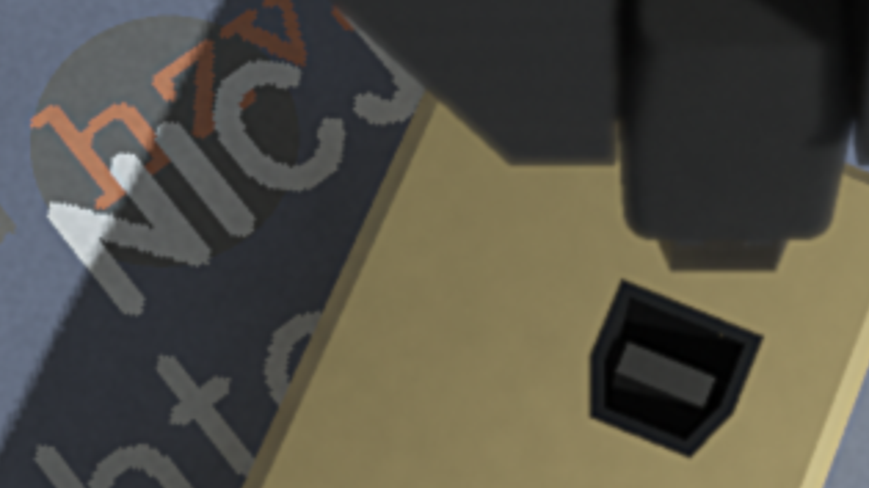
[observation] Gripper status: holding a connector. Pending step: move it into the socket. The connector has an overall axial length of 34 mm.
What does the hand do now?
Tilt the connector's back end 5° right, pivoting on its tip. Turn it 22° clockwise, as seen from its back end. Shift the connector 0.8 mm toward the bottom of the picture. Then slide it straight in.
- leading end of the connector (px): x=722, y=206
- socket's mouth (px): x=666, y=372
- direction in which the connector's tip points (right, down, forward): [0.00, 0.31, 0.95]
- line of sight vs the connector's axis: 18°
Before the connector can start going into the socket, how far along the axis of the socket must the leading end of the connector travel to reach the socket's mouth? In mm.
Unclear from nearly end-on: roughly 23 to 40 mm. A look from the side would settle it.
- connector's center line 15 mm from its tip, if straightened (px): x=754, y=116
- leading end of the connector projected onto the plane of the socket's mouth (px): x=667, y=360
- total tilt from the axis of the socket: 5°
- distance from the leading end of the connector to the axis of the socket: 0.8 mm
